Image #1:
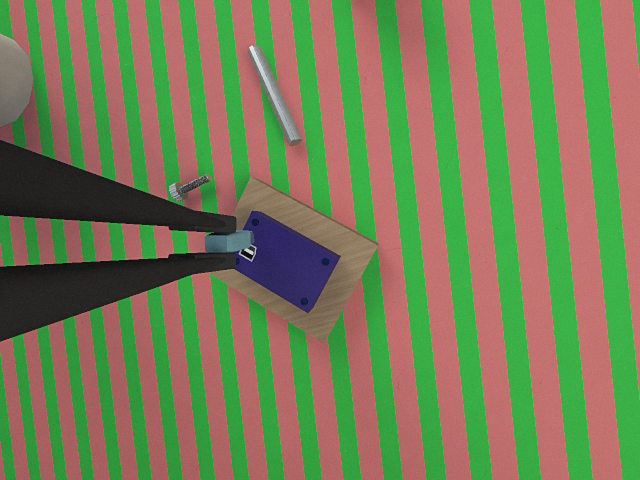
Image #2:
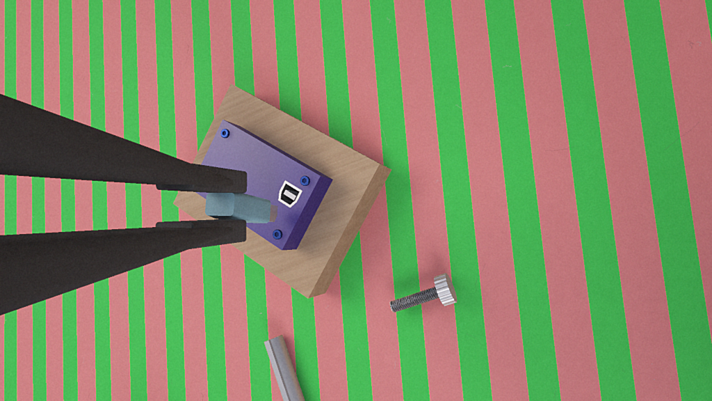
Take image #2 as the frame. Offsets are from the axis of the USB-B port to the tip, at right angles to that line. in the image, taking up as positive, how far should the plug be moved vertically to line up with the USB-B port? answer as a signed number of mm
+9.9 mm
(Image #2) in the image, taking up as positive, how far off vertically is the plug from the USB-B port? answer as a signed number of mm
-9.9 mm
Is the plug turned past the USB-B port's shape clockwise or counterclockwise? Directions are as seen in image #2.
counterclockwise
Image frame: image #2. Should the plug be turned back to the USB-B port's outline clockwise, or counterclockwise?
clockwise
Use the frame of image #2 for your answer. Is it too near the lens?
No
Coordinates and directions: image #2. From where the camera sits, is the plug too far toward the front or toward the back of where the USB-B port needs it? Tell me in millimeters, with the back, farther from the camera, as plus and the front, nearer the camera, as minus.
+3.3 mm
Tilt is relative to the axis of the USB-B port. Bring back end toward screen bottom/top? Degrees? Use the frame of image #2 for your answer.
Toward screen bottom, 3.5°
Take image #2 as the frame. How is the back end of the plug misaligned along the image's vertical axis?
Tilted up
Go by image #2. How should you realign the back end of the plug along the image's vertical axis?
Tilt it down
